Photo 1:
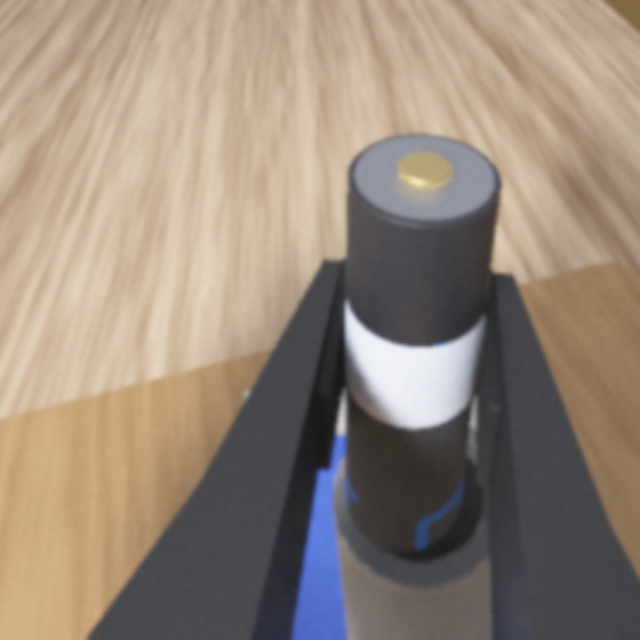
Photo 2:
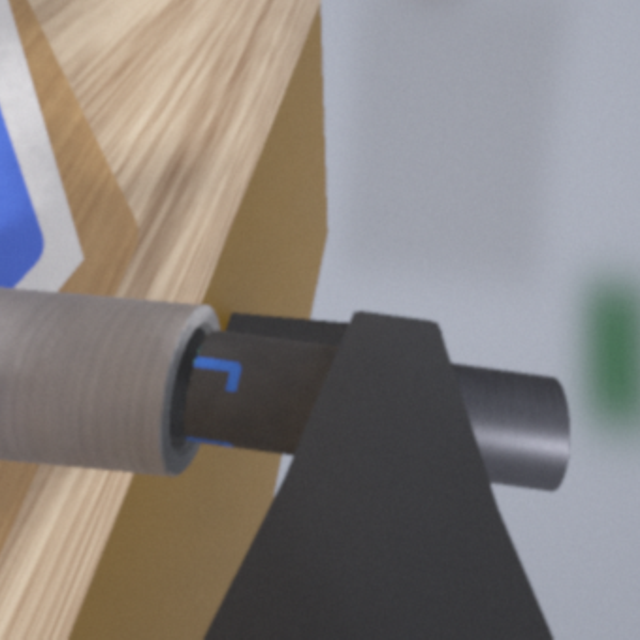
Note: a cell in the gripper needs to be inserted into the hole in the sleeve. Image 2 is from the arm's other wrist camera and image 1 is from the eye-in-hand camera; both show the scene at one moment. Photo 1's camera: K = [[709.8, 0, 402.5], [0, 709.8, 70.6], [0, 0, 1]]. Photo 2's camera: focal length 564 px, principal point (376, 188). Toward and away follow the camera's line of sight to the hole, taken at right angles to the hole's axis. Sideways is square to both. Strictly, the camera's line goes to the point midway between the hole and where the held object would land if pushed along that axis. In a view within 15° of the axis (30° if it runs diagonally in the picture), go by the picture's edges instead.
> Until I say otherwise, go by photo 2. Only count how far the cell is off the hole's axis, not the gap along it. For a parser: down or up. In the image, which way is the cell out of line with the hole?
up

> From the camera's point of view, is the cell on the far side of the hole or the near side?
The near side

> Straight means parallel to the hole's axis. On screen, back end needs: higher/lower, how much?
Higher, 2°

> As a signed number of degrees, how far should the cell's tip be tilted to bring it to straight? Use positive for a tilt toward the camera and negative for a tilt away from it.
-3°

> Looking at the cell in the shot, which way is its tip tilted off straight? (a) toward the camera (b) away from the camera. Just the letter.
a
